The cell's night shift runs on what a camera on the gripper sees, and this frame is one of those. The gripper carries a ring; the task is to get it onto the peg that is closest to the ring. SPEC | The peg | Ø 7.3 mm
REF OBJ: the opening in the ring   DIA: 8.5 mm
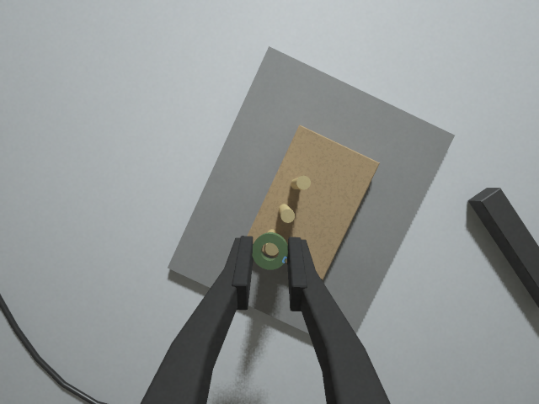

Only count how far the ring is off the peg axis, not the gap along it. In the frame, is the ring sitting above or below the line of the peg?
Above

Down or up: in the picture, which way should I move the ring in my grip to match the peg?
down
